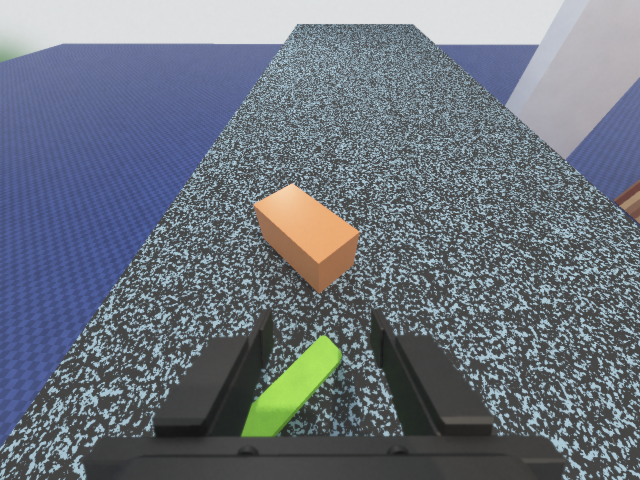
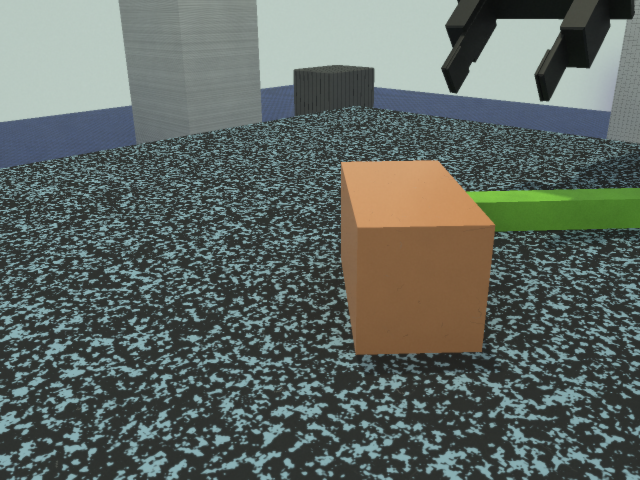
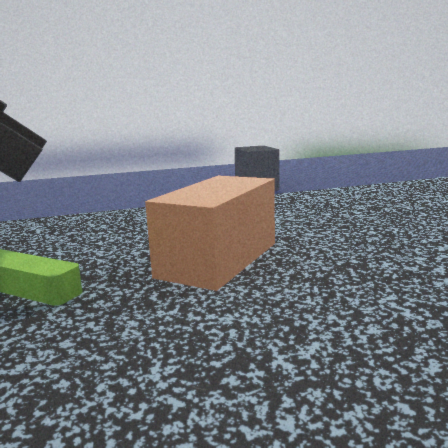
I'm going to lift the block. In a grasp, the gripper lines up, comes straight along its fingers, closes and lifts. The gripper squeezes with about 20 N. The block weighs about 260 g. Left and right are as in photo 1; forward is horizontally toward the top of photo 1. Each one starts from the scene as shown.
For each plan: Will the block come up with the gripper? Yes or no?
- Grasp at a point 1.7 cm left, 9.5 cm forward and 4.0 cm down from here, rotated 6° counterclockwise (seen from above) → No
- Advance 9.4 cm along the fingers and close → No
